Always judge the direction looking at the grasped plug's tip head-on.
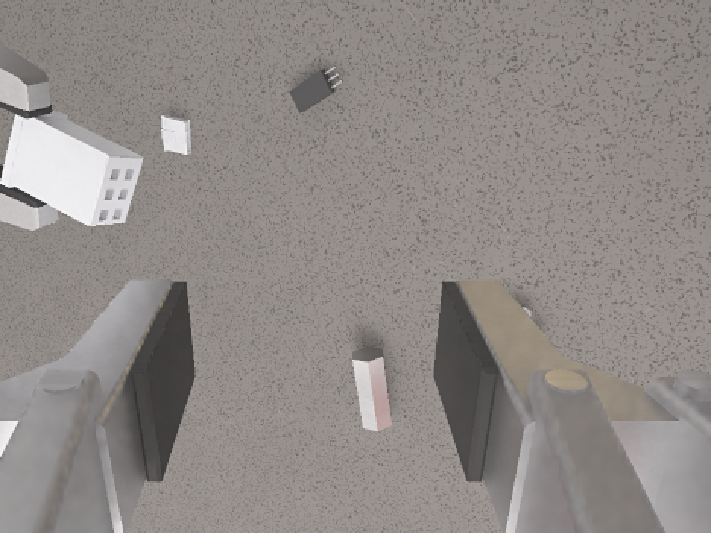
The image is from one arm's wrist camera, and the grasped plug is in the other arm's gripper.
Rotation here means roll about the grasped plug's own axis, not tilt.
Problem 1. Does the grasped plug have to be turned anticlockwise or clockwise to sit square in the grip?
anticlockwise
